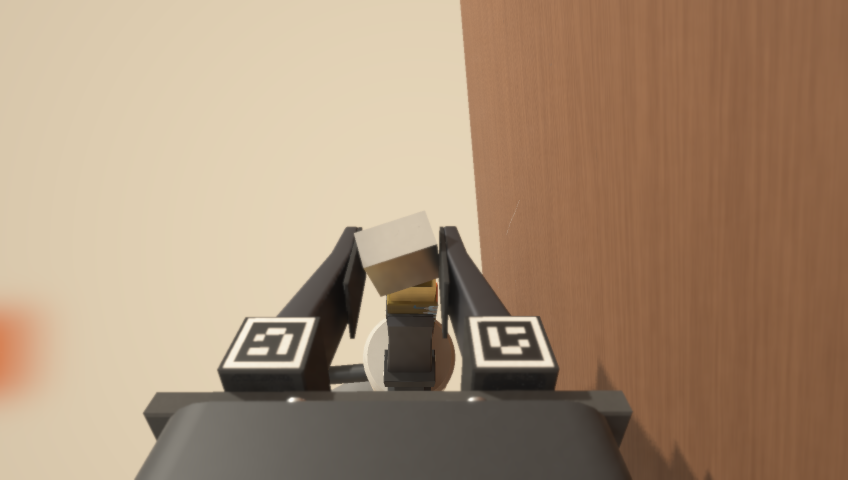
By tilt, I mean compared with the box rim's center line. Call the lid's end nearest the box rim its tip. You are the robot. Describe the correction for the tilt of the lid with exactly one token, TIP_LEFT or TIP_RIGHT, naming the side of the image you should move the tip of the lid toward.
TIP_LEFT
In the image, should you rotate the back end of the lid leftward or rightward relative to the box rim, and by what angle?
Rightward, 7°
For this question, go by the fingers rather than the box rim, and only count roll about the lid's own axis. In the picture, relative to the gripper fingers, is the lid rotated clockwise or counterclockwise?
It's rotated counterclockwise.
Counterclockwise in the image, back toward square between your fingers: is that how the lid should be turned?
No
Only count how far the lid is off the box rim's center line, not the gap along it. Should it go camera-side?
No.
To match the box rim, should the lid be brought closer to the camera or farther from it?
Farther
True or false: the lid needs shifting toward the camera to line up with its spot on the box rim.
False
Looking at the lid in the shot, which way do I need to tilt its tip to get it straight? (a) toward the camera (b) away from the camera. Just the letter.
a
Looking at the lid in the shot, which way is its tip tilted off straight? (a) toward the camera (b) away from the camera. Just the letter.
b
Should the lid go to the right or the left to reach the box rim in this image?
The right
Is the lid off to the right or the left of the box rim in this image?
The left
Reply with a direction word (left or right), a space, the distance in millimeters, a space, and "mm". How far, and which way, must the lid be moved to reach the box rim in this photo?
right 2.5 mm
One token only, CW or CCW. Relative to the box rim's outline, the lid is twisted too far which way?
CCW
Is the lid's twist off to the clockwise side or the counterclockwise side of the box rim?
counterclockwise
